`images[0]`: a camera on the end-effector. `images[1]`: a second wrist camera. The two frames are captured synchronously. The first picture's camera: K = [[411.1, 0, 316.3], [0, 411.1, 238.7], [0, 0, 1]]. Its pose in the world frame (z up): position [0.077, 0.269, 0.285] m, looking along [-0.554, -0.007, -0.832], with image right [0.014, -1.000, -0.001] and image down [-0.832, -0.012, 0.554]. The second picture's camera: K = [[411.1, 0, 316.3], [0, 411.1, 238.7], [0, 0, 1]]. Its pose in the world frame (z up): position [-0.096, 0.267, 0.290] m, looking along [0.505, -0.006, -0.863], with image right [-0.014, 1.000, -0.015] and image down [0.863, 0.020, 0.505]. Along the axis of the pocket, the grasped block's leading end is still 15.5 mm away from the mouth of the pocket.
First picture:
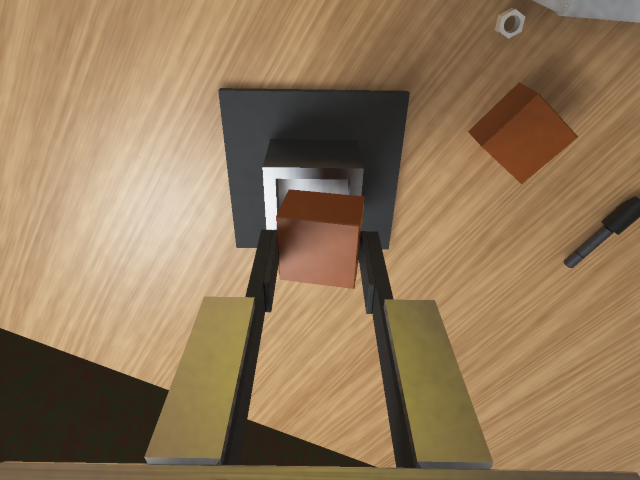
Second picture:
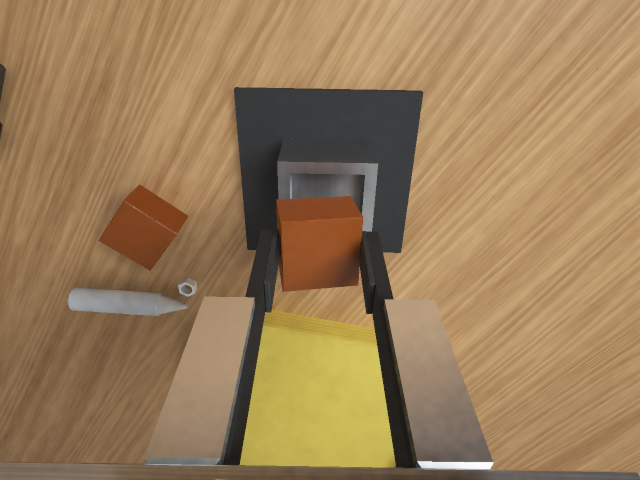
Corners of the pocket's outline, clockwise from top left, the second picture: (289, 173), (365, 174), (360, 239), (291, 238)
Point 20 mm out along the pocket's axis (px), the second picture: (326, 229)
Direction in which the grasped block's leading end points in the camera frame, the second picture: [-0.16, -0.47, 0.87]
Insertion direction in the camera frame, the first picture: [0.00, -0.55, 0.83]
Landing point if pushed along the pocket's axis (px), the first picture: (324, 205)
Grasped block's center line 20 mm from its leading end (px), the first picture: (317, 253)
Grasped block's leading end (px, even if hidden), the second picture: (313, 230)
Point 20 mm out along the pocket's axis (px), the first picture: (312, 236)
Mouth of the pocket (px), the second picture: (326, 208)
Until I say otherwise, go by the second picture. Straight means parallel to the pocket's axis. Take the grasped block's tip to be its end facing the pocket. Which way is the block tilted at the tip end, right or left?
Left
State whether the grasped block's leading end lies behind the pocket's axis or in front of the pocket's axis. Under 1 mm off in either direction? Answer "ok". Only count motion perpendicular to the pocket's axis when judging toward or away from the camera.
Behind
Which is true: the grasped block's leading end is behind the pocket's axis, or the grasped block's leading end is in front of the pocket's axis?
Behind
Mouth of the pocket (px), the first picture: (312, 211)
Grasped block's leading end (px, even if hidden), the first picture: (325, 224)
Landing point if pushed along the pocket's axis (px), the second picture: (314, 214)
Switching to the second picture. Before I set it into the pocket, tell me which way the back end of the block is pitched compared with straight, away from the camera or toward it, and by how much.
Toward the camera by 2°
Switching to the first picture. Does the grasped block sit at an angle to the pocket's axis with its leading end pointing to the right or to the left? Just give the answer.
Right
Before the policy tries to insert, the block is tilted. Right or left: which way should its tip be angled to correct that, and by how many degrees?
Left, 10 degrees
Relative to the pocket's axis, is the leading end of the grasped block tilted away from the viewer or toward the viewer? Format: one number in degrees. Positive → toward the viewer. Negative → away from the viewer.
2
